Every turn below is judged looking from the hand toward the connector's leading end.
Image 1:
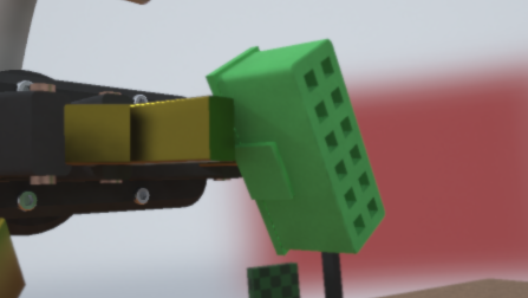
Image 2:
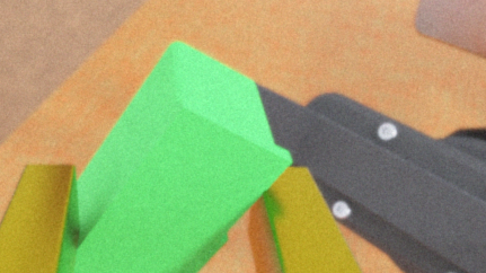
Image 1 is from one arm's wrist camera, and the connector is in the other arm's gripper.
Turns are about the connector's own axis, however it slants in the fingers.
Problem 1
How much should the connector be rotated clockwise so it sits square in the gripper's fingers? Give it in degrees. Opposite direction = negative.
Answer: -29.9

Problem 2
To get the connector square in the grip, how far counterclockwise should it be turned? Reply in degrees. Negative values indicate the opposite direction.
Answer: 29.9
